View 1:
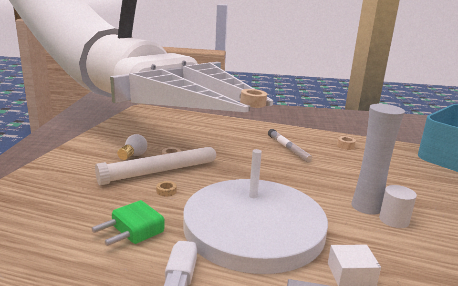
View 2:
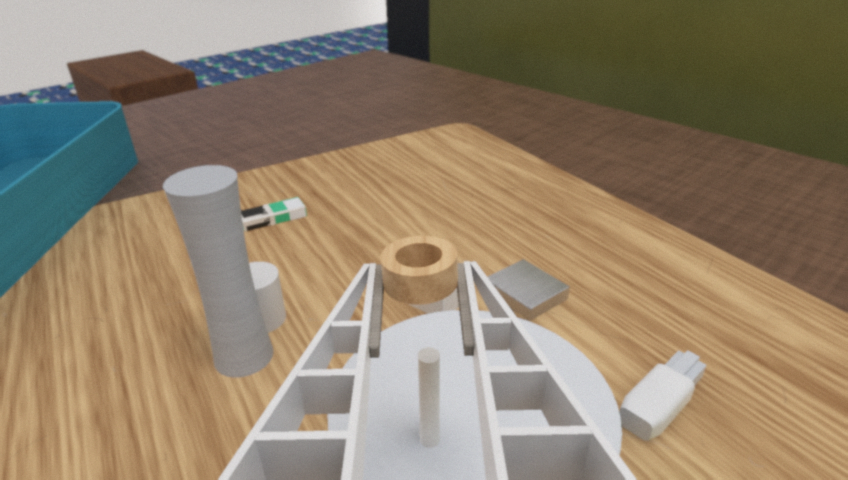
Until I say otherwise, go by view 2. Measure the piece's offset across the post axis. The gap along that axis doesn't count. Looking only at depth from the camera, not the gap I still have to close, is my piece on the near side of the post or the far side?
It's on the near side.

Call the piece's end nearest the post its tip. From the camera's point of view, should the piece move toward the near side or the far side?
Toward the far side.

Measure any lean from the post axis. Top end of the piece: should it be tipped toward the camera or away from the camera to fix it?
toward

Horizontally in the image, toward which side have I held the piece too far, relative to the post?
The left.

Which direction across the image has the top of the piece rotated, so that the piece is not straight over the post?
Left

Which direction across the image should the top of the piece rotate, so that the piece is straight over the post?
Right
